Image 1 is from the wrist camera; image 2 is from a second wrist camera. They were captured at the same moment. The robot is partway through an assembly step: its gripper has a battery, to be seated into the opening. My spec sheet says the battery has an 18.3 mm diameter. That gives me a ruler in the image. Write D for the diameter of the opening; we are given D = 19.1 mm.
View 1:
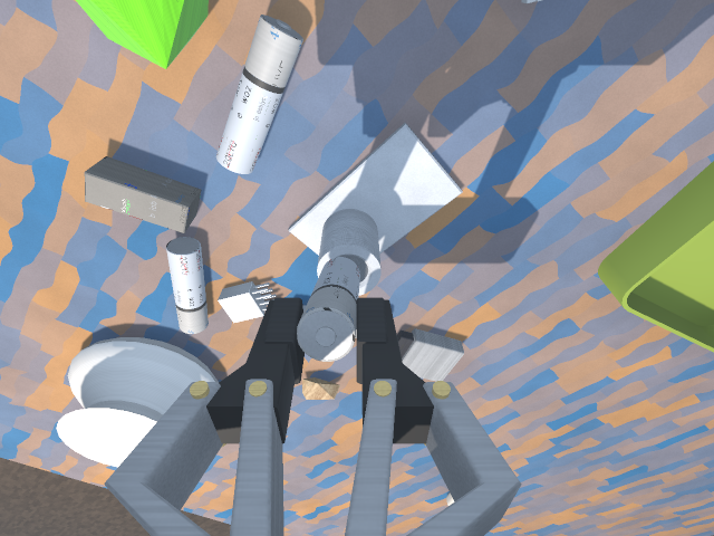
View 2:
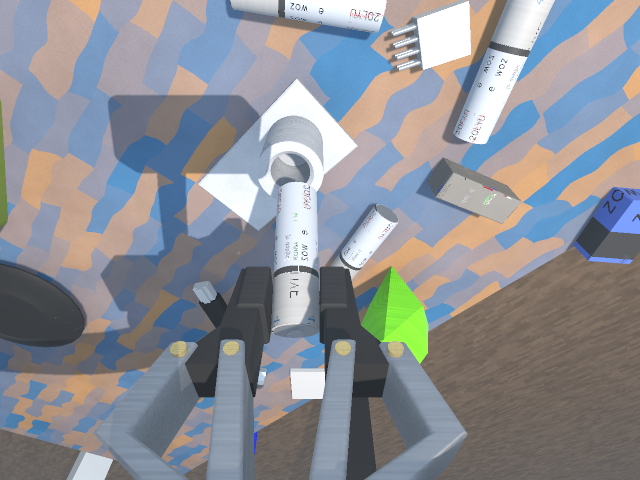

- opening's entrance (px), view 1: (349, 272)
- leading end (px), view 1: (340, 275)
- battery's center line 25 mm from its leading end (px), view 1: (336, 293)
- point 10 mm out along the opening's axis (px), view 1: (348, 285)
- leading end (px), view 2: (297, 194)
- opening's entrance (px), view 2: (290, 173)
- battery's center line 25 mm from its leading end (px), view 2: (296, 239)
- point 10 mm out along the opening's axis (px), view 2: (288, 183)
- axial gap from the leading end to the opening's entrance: 9.4 mm
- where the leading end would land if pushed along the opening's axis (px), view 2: (298, 184)
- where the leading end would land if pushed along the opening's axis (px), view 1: (341, 263)

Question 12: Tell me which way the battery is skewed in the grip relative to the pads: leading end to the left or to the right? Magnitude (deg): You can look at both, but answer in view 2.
left, 1.6°

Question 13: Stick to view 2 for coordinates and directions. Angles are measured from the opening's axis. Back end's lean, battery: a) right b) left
a

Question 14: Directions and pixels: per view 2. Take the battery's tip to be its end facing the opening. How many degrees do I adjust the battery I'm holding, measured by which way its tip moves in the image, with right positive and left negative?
5.1°

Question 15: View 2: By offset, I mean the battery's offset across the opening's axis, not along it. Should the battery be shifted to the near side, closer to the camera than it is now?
Yes

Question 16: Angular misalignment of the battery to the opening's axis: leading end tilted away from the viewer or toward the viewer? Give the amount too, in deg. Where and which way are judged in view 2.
toward, 21.3°

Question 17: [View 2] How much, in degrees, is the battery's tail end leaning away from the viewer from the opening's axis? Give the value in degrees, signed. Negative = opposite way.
21.3

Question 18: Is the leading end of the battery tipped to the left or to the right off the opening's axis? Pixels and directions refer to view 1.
right

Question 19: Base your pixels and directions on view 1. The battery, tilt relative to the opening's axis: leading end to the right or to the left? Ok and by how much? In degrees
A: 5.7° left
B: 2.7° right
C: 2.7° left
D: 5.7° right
B
